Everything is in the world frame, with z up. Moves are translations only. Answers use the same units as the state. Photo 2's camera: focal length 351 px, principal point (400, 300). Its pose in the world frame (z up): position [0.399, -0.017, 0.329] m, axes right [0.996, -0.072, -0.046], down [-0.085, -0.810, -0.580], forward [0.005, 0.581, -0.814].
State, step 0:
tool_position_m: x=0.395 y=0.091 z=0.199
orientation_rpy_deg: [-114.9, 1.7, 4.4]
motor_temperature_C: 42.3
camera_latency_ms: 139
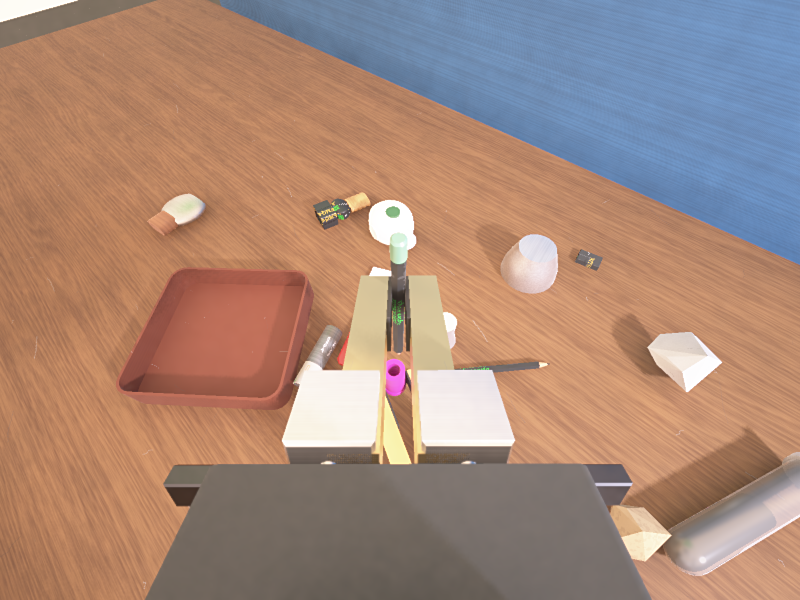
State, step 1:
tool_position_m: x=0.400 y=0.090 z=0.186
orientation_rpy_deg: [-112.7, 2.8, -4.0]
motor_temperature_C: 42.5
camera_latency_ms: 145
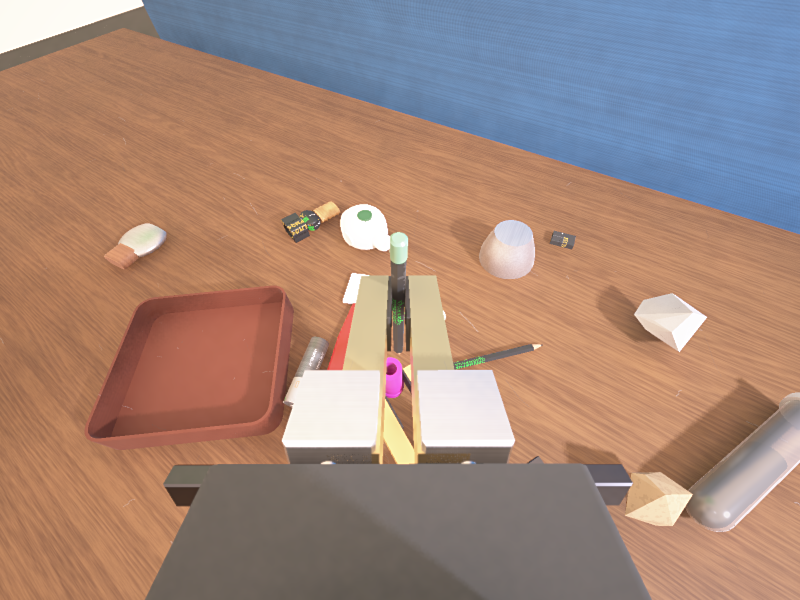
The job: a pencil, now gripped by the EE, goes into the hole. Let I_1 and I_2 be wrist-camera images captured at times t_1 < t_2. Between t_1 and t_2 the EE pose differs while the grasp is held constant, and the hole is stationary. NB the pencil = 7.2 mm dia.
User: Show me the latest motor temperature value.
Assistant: 42.5 C

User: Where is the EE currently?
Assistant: x=0.400 y=0.090 z=0.186

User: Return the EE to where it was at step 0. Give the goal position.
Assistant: x=0.395 y=0.091 z=0.199
